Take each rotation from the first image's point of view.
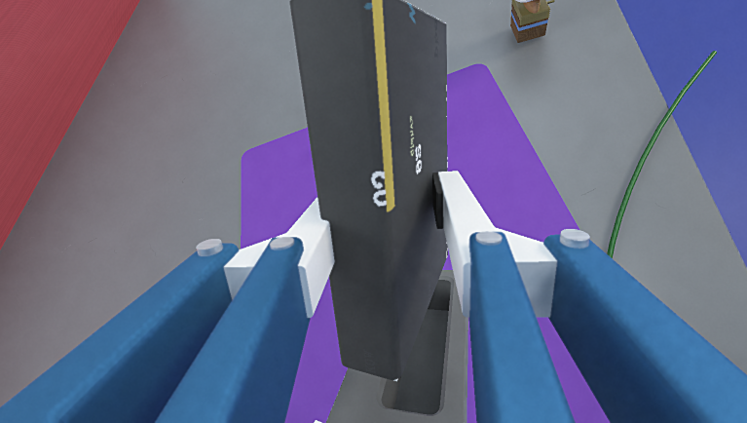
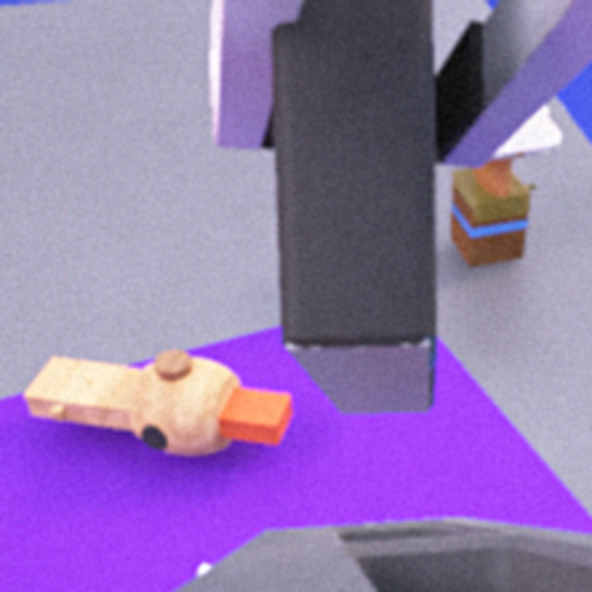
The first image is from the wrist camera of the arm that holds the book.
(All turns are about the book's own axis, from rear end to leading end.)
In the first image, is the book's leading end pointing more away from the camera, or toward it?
Away

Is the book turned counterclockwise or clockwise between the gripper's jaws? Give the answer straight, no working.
Clockwise

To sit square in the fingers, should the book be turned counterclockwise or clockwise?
Counterclockwise
